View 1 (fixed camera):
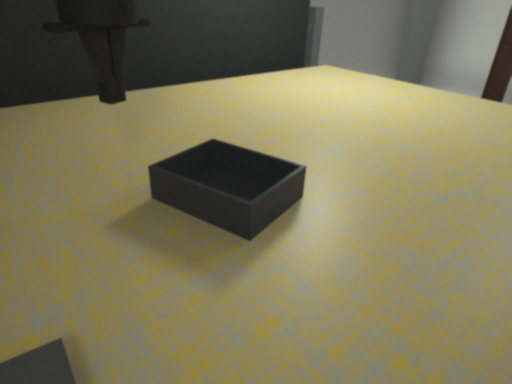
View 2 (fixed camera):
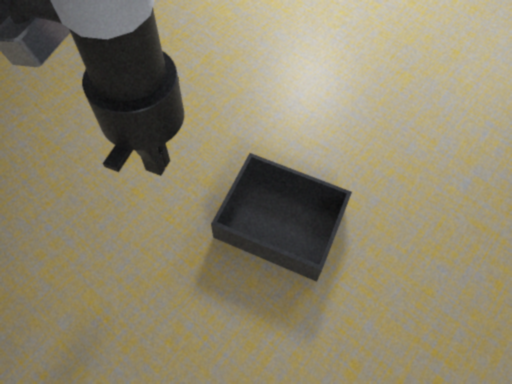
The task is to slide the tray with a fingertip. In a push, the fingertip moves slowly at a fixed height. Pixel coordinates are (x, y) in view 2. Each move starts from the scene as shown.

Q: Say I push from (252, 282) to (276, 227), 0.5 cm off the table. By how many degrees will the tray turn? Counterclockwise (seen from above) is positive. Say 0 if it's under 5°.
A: 0

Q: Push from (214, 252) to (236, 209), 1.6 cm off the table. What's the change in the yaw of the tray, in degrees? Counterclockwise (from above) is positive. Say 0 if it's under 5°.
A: -24

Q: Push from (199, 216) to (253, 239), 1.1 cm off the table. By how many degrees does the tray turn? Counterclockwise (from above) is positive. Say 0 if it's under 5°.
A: 20

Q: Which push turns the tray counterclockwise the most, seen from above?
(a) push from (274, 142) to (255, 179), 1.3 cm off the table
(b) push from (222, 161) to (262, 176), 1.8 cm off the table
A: (a)

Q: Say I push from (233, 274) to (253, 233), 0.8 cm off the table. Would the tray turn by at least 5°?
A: Yes

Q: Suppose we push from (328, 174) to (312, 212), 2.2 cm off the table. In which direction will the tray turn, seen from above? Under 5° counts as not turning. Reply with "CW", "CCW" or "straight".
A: CW
